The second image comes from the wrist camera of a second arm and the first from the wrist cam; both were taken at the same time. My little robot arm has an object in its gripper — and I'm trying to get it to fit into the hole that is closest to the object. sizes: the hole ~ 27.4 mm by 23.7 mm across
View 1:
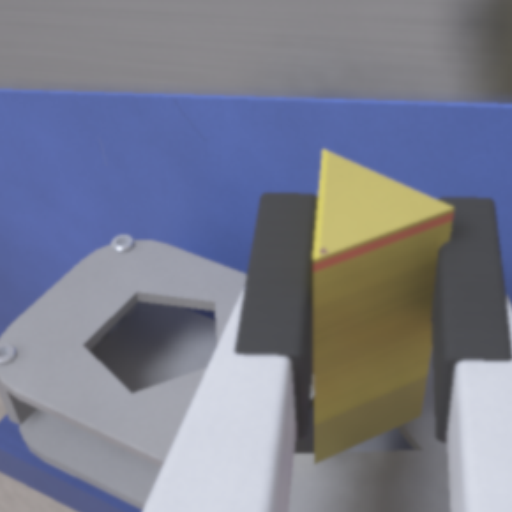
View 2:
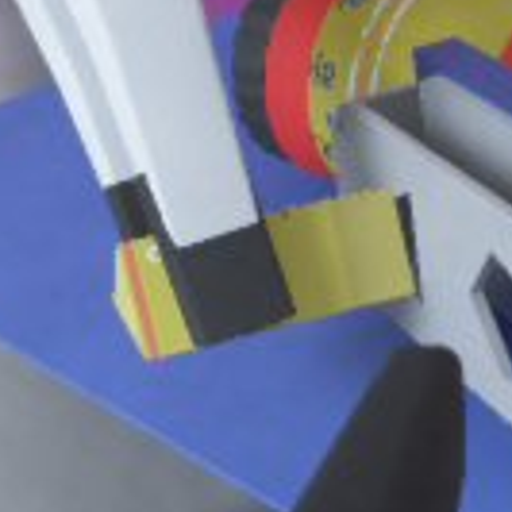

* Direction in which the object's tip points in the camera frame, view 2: [0.87, -0.25, 0.43]
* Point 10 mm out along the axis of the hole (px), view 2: [355, 252]
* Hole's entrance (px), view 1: [345, 417]
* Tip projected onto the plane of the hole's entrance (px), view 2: [396, 238]
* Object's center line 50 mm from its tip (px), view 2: [151, 296]
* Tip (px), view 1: [352, 413]
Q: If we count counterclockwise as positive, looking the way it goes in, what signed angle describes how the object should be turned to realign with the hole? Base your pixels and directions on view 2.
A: -25.9°
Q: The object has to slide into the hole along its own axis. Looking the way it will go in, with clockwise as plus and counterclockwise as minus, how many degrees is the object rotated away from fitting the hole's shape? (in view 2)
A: -25.9°
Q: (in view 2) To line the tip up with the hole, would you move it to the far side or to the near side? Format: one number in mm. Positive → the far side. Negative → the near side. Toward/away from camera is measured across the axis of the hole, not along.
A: -1.2
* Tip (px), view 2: [392, 240]
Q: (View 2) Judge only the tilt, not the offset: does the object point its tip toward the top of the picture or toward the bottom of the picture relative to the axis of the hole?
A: Down
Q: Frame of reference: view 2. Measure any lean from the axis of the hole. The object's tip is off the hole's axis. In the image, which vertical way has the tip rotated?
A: Down
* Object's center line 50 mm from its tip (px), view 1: [362, 227]
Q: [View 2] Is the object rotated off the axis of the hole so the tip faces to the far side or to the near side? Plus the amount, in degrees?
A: Near side, 1.3°
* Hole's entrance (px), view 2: [398, 237]
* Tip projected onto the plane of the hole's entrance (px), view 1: [352, 416]
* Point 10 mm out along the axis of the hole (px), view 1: [345, 383]
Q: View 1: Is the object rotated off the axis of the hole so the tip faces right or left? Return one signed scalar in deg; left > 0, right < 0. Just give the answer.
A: 1.6
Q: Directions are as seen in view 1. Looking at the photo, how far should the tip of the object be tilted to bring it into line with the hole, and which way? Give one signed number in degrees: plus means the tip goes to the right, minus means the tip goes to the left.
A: 1.6°
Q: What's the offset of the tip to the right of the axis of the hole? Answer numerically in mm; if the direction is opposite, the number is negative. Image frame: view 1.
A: 1.2
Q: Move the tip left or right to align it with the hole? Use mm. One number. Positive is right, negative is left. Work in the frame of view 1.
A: -1.2
